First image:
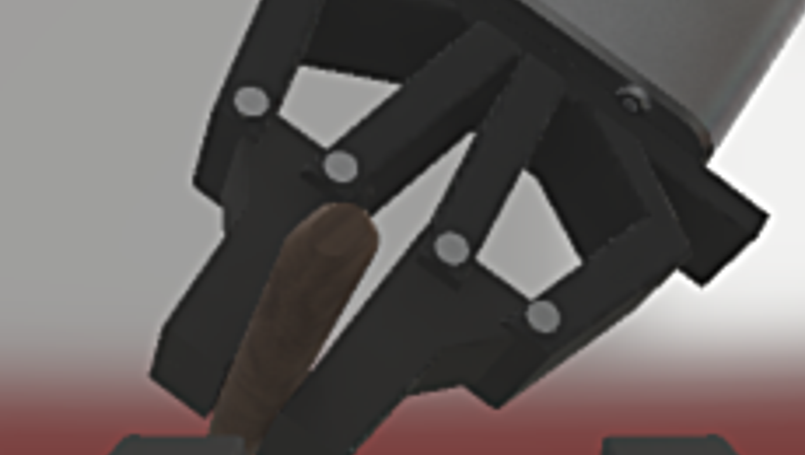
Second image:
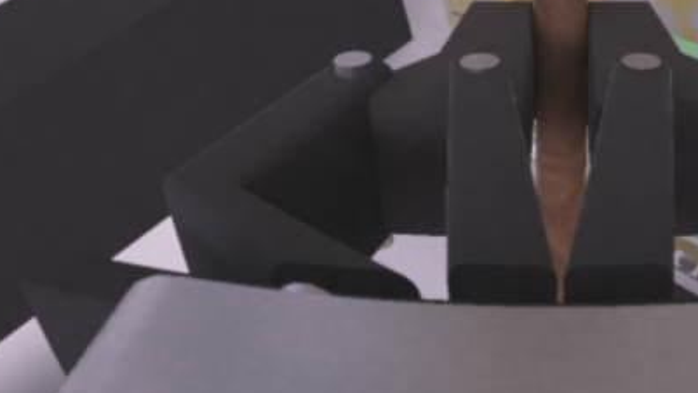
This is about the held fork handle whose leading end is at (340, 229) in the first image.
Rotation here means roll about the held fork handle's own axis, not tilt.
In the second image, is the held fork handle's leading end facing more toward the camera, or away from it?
away
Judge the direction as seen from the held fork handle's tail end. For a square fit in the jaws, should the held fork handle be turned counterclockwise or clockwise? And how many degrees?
9° clockwise
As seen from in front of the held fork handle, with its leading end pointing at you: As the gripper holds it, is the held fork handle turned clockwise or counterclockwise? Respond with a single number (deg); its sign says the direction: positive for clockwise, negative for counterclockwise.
9
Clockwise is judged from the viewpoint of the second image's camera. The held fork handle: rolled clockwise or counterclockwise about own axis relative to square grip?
counterclockwise
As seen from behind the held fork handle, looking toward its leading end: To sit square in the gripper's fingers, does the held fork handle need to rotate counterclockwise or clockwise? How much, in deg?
9° clockwise
